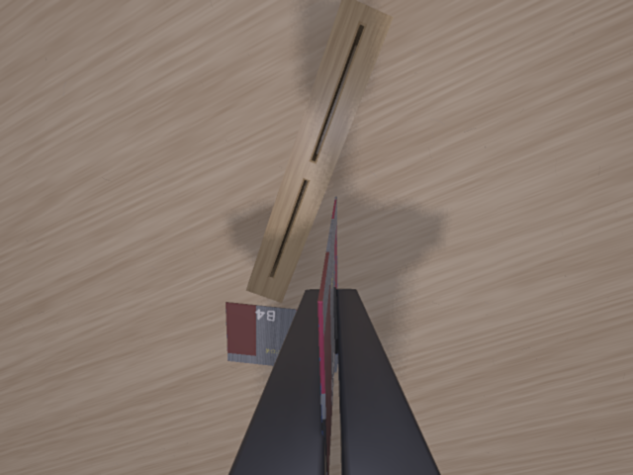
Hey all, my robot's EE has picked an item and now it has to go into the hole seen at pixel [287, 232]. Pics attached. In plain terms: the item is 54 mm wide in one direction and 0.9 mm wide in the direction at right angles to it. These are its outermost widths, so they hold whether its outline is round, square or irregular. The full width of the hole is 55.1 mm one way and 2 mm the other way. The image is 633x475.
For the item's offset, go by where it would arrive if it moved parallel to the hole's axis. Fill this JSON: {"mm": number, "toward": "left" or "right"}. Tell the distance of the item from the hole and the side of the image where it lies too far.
{"mm": 25, "toward": "right"}
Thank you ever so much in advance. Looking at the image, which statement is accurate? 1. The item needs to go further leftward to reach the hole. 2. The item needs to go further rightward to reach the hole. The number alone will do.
1
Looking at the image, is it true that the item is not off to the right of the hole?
No
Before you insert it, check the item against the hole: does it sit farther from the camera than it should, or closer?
Farther
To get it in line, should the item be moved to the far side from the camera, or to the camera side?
To the camera side, 1 mm.
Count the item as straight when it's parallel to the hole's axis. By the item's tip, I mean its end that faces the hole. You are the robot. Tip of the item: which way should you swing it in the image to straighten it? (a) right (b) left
b
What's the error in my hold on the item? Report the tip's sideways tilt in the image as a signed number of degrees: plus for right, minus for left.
2°
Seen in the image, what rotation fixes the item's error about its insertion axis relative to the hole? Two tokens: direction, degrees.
clockwise 22
